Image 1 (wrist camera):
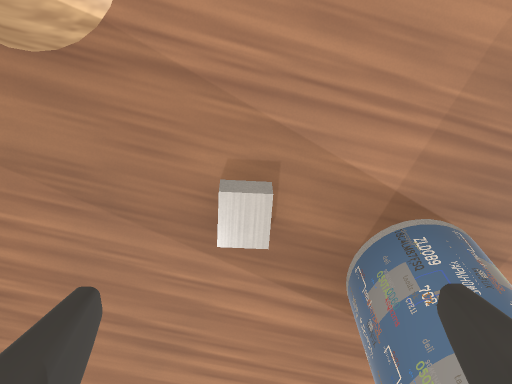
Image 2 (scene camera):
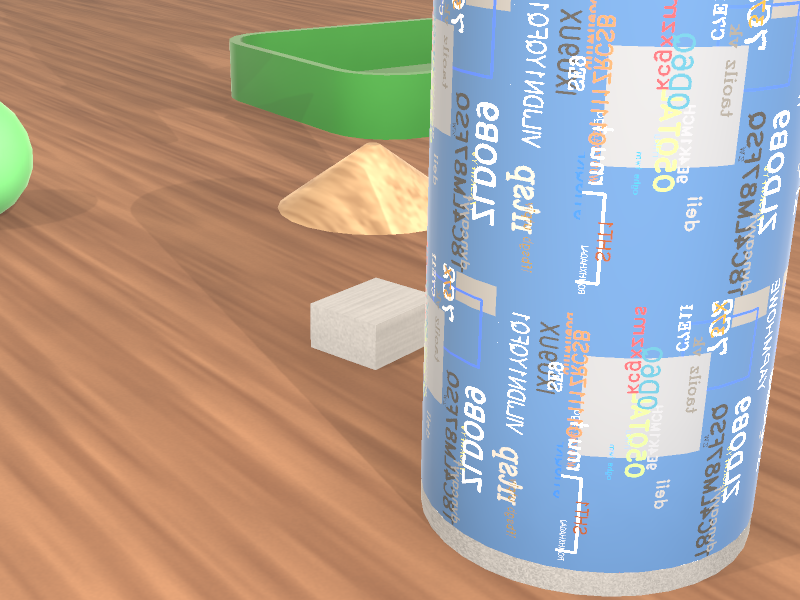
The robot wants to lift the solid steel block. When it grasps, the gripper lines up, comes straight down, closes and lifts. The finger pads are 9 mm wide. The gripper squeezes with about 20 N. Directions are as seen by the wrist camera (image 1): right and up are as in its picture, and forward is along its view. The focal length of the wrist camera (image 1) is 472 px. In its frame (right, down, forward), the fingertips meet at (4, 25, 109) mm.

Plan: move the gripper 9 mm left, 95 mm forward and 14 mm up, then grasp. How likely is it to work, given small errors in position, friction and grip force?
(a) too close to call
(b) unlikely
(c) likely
c

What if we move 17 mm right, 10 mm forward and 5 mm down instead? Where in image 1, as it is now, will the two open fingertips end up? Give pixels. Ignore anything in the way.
(182, 311) and (489, 307)

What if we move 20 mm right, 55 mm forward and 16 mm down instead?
(210, 311) and (434, 309)
